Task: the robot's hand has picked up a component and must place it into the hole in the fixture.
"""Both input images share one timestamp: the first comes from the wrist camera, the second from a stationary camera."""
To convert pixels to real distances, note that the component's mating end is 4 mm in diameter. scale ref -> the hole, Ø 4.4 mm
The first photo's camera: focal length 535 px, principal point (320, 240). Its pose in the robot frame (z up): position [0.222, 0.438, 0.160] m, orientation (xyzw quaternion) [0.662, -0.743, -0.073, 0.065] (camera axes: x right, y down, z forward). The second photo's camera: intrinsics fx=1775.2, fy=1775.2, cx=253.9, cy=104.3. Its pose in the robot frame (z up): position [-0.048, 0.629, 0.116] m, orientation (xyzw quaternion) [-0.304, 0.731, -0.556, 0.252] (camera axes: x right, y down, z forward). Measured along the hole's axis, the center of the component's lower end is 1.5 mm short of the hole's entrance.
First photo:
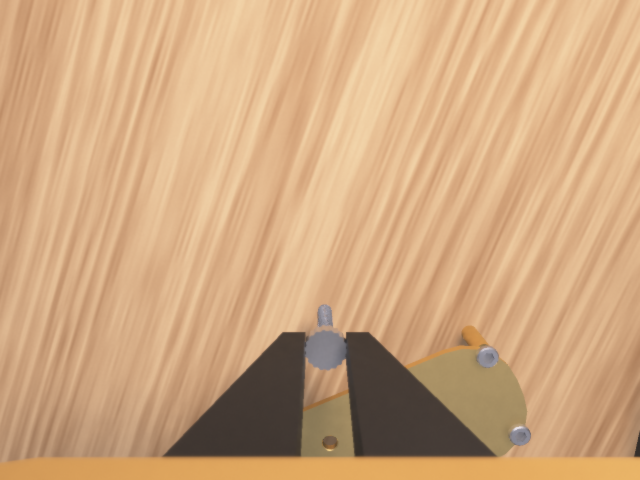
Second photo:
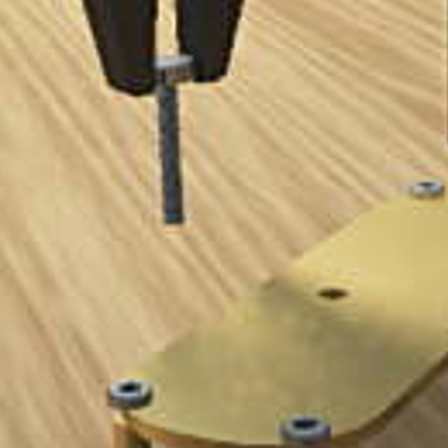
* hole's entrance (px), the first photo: (330, 443)
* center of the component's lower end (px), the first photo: (324, 310)
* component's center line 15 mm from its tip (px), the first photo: (325, 329)
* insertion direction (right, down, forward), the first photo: [0.00, -0.19, 0.98]
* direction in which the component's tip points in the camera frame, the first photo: [0.00, -0.18, 0.98]
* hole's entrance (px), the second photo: (333, 293)
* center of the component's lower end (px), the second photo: (173, 223)
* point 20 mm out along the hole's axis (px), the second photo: (331, 169)
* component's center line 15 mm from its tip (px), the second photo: (169, 139)
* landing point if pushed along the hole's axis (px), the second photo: (174, 231)
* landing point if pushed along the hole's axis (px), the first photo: (324, 309)
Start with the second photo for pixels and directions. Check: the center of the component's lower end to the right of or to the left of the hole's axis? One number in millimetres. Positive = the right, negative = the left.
-25.6
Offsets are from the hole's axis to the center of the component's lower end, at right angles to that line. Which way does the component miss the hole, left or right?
left
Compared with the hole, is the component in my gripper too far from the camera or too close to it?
It's too far from the camera.
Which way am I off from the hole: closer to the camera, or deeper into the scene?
Deeper into the scene.
